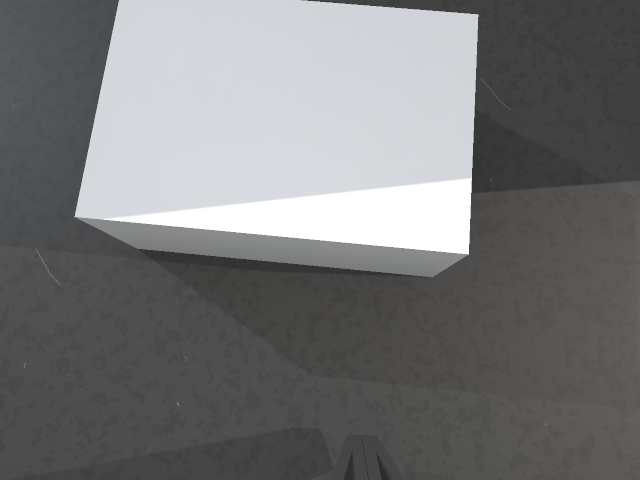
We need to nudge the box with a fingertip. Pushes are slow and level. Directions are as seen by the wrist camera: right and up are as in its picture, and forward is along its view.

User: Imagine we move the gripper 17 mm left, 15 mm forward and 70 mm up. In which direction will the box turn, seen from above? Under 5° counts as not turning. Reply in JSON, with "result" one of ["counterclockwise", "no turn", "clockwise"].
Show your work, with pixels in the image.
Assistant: The push goes from (360, 455) to (298, 196).
In the image, it goes mostly up.
The center of mass is at (290, 143). Projected to the push's height, it's at (292, 156).
The push's line passes through the center of mass.
Pushing up, through the center of mass, slides it with almost no turn.
Answer: {"result": "no turn"}
